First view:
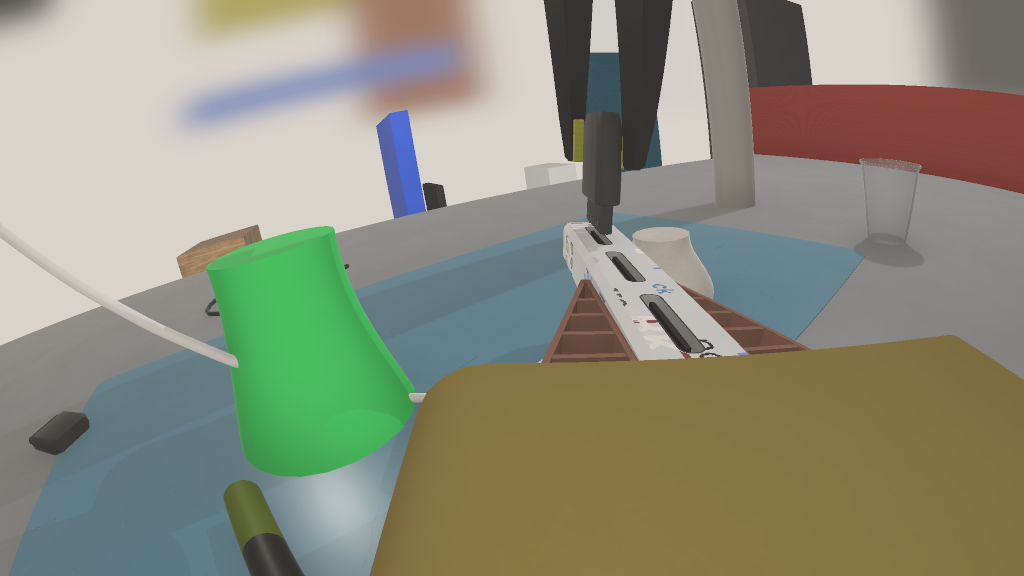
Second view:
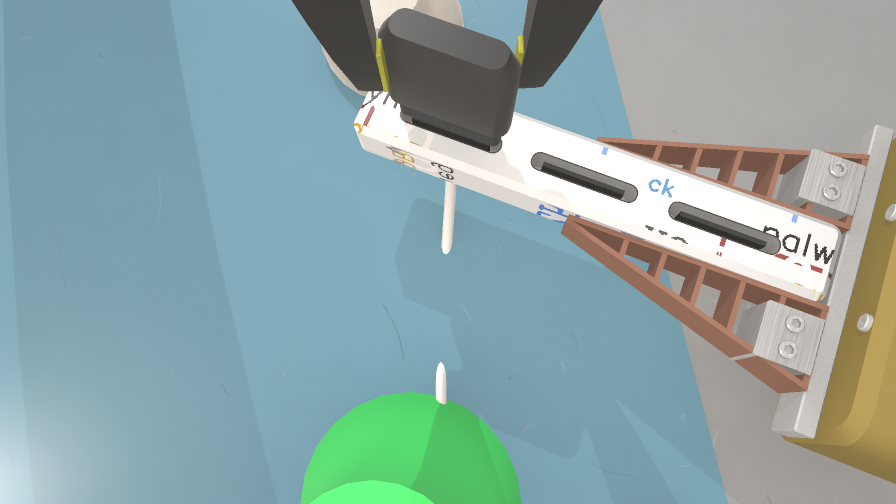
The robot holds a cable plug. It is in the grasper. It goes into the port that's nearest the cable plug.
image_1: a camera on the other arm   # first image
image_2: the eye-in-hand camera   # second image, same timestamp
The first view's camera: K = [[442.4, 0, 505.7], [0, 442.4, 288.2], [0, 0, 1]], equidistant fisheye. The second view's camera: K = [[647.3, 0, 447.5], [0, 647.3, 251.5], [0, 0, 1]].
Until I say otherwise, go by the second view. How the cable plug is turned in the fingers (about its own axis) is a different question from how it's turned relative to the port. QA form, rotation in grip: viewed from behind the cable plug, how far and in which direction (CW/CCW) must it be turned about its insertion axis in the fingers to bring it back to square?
22.9° CCW
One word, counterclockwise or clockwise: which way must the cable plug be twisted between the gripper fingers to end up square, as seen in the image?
counterclockwise
